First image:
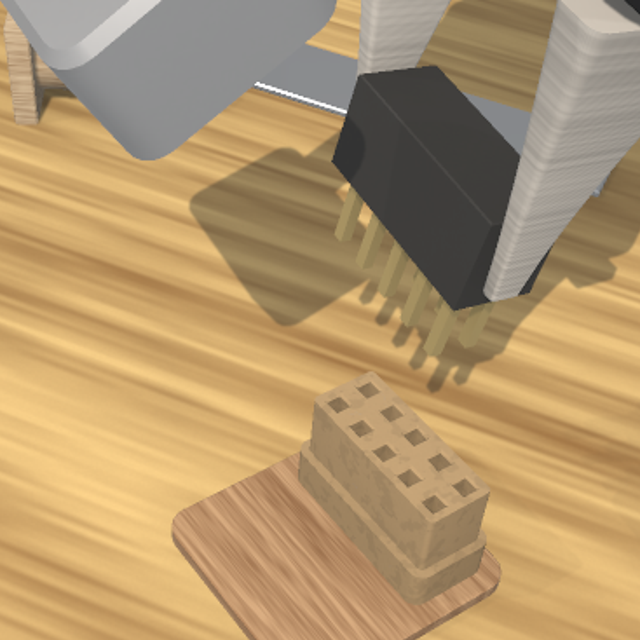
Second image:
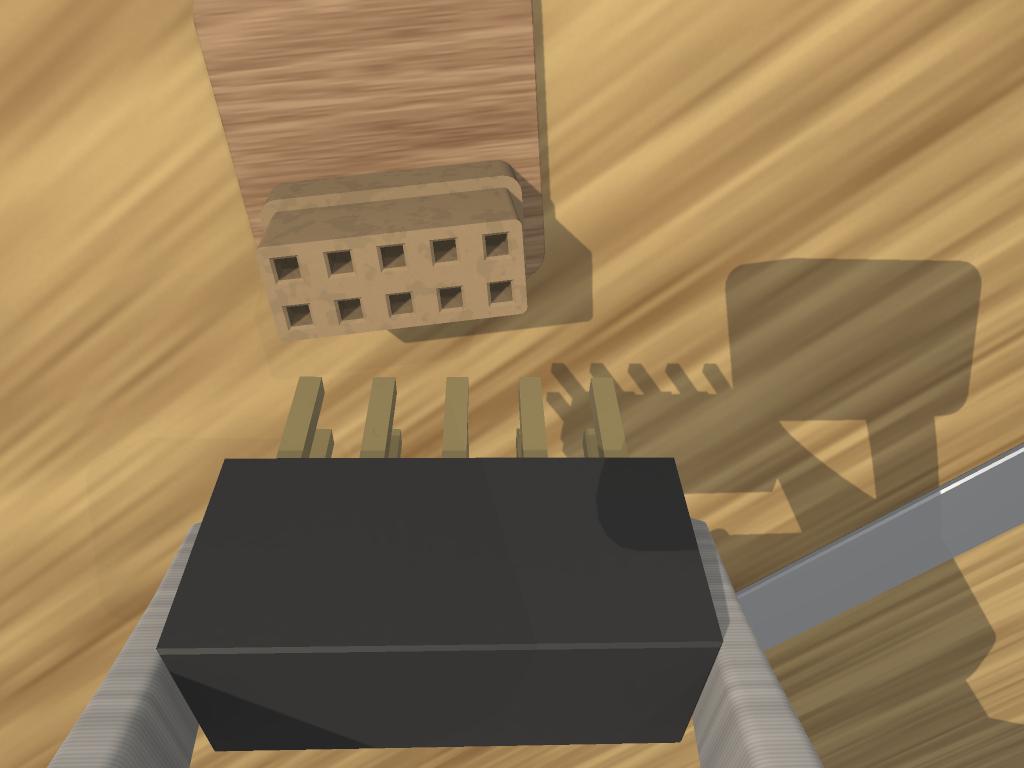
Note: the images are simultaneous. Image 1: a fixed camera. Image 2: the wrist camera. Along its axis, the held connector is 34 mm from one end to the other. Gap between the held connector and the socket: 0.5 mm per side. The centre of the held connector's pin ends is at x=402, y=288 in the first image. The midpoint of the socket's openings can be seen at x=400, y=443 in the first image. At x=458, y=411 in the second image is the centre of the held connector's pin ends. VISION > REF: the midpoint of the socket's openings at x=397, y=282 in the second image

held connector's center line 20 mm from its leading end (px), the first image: x=436, y=204
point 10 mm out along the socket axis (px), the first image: x=406, y=410
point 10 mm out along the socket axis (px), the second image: x=395, y=310
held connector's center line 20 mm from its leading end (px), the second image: x=452, y=557
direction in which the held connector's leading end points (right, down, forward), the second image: [-0.03, -0.66, 0.75]
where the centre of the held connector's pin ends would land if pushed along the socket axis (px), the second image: x=446, y=281
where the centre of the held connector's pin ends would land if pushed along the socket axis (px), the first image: x=381, y=418
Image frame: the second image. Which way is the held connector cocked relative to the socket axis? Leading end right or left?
right
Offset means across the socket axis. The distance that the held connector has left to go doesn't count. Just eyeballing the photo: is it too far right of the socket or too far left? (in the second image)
It's too far right.
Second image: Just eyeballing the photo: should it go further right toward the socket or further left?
It should go further left.
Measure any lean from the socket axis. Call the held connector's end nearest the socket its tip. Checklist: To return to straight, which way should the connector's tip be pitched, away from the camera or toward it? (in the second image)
The tip should be pitched 9° away from the camera.
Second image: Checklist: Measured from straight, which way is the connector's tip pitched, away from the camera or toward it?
The tip is pitched 9° toward the camera.
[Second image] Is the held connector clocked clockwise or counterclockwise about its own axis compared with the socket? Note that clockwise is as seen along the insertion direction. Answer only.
clockwise
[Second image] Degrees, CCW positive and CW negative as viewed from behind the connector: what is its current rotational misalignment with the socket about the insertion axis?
-5°
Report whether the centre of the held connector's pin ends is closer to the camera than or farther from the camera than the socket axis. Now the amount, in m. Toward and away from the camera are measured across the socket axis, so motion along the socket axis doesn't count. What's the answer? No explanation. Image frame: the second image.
0.0000 m
